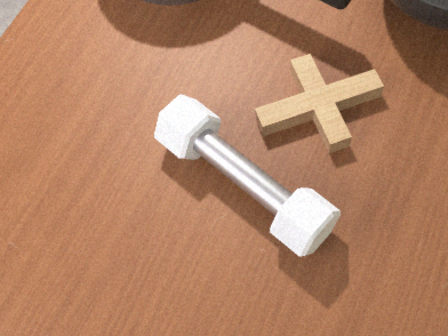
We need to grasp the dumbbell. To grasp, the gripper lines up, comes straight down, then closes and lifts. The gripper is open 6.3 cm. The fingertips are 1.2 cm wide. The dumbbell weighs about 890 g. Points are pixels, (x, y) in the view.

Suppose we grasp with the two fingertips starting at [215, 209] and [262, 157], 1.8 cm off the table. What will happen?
It's held firmly, and lifts cleanly.
